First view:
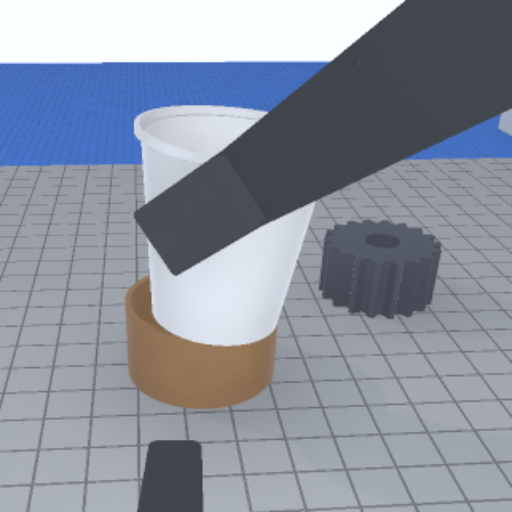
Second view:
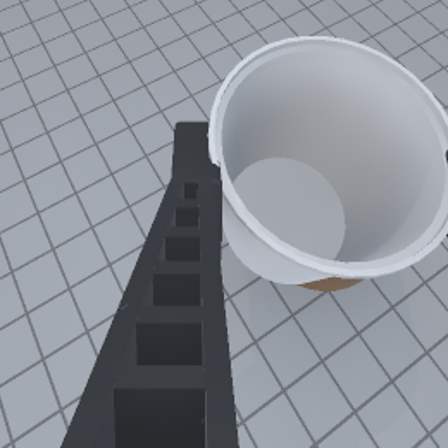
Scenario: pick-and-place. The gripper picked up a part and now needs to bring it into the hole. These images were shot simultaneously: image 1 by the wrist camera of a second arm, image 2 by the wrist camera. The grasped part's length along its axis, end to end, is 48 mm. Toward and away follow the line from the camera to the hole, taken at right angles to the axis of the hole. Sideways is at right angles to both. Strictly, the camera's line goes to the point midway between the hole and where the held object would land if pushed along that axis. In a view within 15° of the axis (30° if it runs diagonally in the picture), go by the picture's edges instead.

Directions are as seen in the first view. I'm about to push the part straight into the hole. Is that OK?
No. Tilt the part's back end 4.9 degrees to the left, pivoting on its leading end. Shift the part 3.6 mm to the left and 18.0 mm away from the viewer. Then guide it straight in.
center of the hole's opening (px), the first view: (201, 298)
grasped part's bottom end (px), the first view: (214, 312)
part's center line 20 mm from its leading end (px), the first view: (223, 242)
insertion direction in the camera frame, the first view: [-0.01, 0.87, 0.50]
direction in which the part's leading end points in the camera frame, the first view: [-0.09, 0.87, 0.49]
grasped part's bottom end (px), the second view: (284, 215)
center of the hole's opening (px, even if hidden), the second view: (330, 184)
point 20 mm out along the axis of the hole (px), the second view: (346, 151)
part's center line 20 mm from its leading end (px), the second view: (301, 189)
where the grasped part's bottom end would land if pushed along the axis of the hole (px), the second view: (281, 222)
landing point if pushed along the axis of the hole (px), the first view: (214, 330)
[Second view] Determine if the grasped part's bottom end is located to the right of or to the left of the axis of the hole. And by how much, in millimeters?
7.4 mm left
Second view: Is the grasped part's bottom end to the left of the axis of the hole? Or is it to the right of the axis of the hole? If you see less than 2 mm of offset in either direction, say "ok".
left
